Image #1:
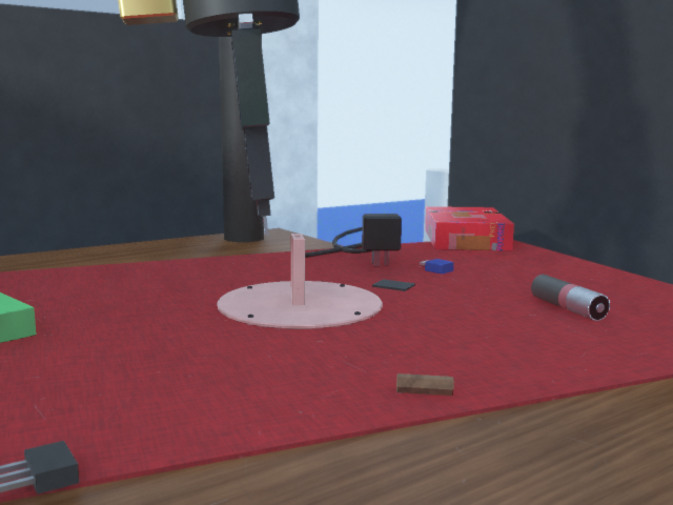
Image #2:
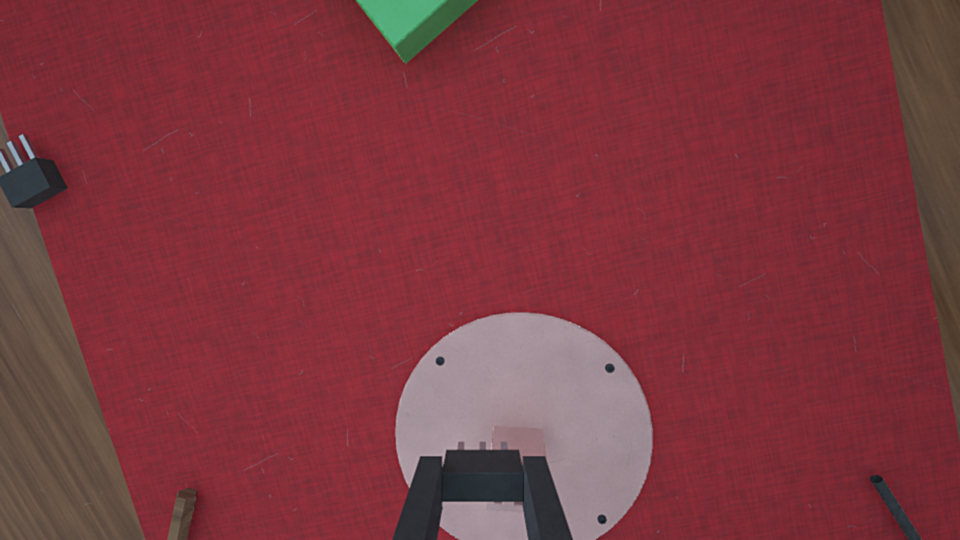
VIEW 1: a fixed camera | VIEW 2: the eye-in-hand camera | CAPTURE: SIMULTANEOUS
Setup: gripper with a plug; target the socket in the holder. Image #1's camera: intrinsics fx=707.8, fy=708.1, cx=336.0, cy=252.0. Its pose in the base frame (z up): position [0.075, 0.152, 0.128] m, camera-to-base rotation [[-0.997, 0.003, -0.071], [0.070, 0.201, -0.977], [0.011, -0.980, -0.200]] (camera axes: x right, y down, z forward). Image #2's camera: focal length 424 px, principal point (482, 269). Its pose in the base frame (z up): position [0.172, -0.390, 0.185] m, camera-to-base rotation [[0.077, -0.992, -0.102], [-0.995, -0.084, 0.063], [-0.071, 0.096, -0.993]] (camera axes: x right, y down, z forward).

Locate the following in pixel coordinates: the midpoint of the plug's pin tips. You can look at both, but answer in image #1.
(266, 234)
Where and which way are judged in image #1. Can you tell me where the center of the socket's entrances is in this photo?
(297, 236)
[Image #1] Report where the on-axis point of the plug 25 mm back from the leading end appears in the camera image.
(262, 201)
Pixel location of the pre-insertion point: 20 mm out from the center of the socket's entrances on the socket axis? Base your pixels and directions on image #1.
(297, 211)
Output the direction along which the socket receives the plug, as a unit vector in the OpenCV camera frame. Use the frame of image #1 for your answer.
[-0.01, 0.98, 0.20]
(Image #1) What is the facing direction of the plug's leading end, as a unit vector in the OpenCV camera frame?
[0.09, 0.98, 0.14]
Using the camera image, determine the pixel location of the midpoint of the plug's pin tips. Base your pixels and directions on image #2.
(482, 444)
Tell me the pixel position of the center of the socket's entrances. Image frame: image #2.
(519, 501)
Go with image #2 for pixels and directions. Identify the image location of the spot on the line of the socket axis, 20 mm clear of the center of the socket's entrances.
(519, 538)
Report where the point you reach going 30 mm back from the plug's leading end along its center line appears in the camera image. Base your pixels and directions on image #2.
(482, 484)
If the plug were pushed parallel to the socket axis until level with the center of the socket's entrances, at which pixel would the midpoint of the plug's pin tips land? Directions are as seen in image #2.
(483, 438)
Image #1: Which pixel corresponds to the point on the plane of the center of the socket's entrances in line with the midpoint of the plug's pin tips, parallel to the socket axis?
(266, 239)
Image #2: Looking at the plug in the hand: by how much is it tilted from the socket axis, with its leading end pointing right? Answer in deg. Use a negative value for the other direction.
-4
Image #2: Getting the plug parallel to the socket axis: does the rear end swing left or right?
Left
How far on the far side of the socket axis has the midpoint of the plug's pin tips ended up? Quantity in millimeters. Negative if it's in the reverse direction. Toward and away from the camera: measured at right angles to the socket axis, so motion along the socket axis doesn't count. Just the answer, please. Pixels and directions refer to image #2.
-24.8
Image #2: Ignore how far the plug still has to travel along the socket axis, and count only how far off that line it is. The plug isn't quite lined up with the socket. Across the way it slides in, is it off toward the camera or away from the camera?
toward
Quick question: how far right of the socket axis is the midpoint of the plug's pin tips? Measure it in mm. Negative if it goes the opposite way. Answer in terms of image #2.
-15.0
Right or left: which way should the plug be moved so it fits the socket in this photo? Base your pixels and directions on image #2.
right
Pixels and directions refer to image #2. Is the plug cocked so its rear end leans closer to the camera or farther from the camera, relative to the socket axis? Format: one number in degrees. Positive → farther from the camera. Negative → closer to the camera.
-6
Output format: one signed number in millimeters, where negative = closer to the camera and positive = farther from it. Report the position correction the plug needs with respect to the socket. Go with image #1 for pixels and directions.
15.8
